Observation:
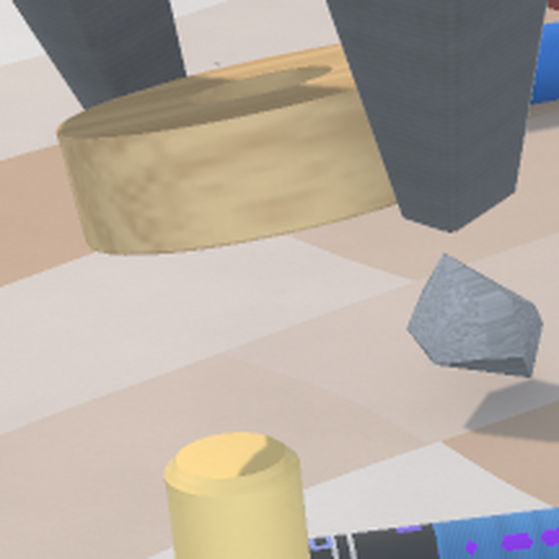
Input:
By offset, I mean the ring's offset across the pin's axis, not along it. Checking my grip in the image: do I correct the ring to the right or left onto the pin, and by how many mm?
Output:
Left, 8 mm

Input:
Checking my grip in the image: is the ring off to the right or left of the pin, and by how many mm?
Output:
Right, 8 mm

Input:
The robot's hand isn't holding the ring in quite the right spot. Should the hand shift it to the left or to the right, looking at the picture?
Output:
It should shift it to the left.

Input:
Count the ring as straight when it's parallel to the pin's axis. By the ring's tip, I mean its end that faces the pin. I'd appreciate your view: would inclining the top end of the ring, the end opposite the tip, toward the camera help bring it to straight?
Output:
Yes

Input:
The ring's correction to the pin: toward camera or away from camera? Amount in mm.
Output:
Toward camera, 7 mm.

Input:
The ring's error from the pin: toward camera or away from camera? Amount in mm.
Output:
Away from camera, 7 mm.

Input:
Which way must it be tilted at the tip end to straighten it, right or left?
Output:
left

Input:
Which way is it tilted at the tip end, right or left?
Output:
right

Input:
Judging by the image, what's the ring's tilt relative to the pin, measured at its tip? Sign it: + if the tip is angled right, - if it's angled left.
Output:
8°
